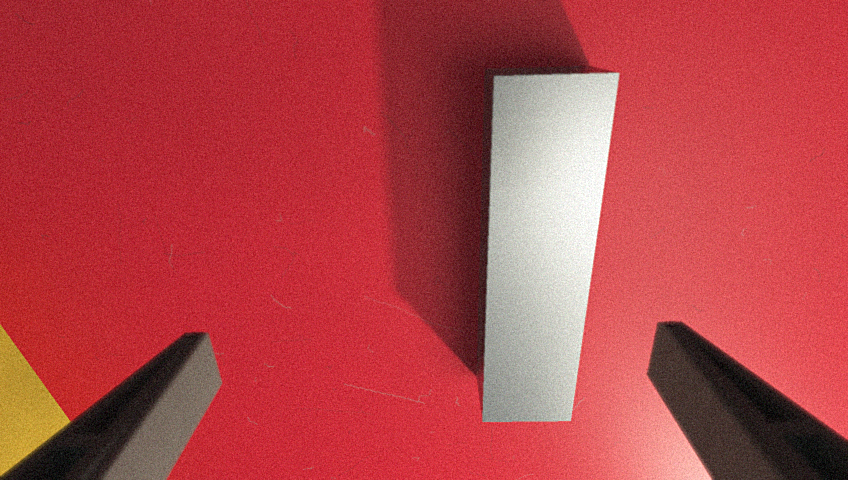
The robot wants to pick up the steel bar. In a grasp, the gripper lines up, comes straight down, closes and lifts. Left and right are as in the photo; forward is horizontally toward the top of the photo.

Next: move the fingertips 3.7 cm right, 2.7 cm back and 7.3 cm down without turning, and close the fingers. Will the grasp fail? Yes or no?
No

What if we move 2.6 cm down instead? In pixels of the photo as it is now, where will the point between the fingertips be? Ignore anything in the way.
[430, 285]

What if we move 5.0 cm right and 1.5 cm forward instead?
[714, 285]
